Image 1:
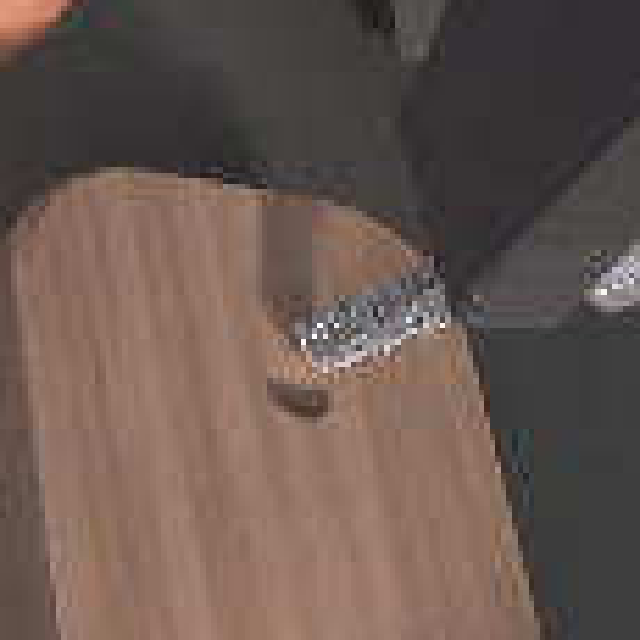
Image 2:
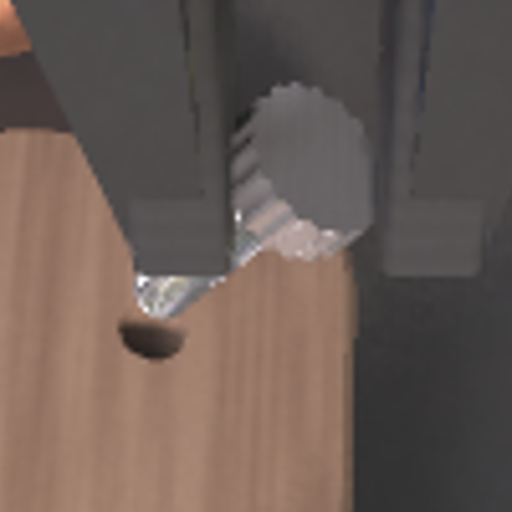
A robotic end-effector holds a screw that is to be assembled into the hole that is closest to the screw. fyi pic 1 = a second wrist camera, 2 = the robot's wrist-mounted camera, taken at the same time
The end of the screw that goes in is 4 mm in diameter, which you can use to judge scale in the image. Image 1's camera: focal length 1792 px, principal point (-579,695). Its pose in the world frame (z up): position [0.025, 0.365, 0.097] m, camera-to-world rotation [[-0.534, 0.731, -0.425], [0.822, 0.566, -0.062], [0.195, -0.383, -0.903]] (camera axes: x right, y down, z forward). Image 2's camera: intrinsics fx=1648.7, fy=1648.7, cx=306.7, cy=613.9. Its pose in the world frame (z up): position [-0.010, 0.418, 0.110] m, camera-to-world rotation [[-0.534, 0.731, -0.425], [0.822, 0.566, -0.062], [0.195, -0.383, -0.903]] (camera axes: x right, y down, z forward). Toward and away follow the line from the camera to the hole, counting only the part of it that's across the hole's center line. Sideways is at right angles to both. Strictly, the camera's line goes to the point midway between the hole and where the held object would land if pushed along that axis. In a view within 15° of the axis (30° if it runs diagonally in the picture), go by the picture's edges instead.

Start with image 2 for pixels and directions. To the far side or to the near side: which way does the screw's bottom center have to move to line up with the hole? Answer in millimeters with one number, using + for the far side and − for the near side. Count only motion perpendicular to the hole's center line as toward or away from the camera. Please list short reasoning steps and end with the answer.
Image 2: bottom at (157,293), hole at (152,331)
Image 1: bottom at (314,346), hole at (298,387)
Let g be the gap along the axis, d the offset away from image 2's camera, and s the offset to the right in image 2
s ≈ -0.2 mm
In image 2 it looks 2.5 mm out along the axis: 0.54 g + 0.84 d = 2.5
In image 1 it looks 2.2 mm out along the axis: 0.75 g + 0.49 d + 0.44 s = 2.2
Solving: g = 1.9 mm, d = 1.8 mm
Final answer: -1.8
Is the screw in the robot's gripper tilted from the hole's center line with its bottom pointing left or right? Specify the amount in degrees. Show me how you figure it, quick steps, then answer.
Bottom at (157,293)
10 mm back along its center line: (240,224)
If it were straight, that would be at (176,201)
The difference has a component of 68.2 px right
At about 16.55 px/mm, that's 68.2 / 16.55 = 4.1 mm
Its back end leans asin(4.1 / 10) = 24° that way, so its bottom points left
Final answer: 24° left
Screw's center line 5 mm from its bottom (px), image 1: (397,310)
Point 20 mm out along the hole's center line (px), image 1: (548,177)
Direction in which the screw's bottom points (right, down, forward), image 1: [-0.58, 0.27, 0.77]
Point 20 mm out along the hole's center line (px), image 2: (192,137)
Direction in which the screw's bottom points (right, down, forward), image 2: [-0.58, 0.27, 0.77]
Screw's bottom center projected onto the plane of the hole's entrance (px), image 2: (154,310)
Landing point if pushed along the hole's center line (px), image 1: (294,364)
